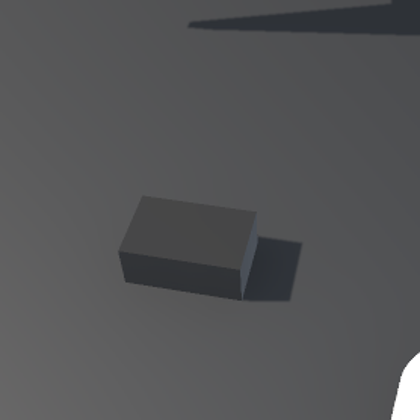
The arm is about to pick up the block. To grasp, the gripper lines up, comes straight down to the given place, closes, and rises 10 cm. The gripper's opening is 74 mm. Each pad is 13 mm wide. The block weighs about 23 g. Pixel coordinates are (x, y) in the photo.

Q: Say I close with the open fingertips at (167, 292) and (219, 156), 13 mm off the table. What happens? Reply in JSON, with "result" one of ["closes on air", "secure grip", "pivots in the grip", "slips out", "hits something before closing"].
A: {"result": "secure grip"}
